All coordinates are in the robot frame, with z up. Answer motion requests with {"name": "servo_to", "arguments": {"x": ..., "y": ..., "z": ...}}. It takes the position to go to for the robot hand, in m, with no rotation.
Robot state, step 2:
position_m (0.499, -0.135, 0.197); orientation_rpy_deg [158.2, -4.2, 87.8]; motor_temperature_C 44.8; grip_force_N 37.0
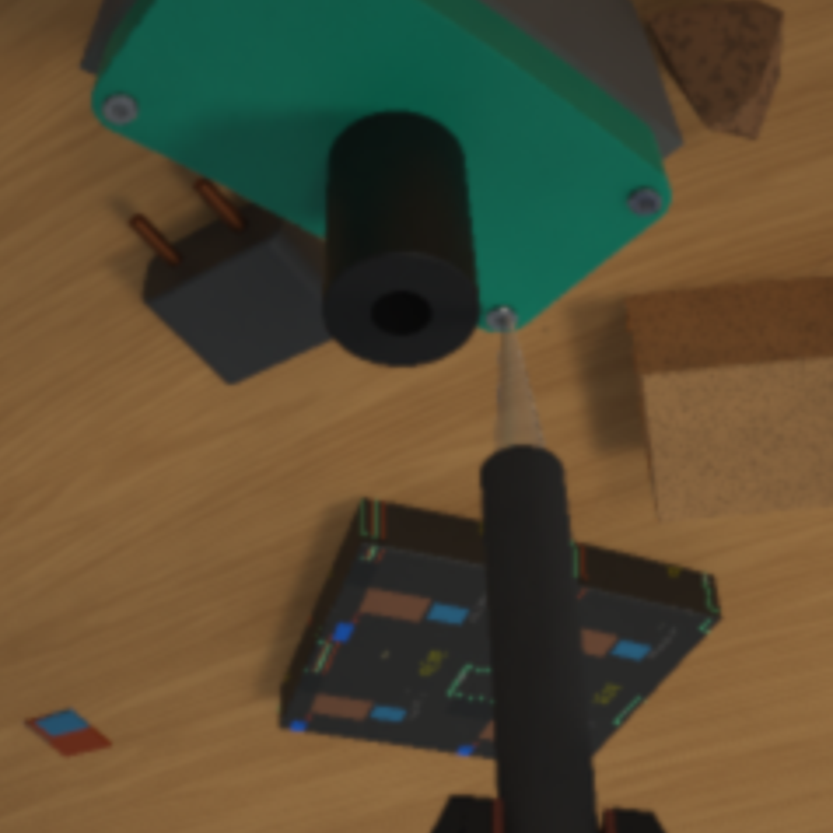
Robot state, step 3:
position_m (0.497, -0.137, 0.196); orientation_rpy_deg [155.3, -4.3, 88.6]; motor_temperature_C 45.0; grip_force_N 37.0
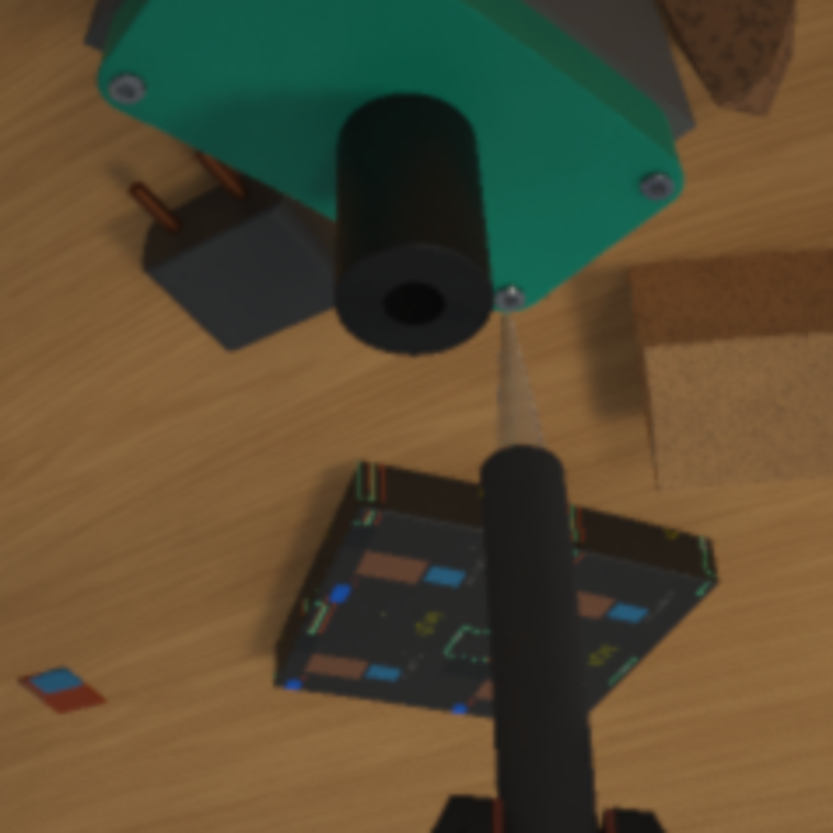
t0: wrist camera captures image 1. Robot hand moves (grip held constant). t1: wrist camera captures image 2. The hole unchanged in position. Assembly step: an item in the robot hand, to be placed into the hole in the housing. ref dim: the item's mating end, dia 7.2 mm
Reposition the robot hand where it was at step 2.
{"name": "servo_to", "arguments": {"x": 0.499, "y": -0.135, "z": 0.197}}
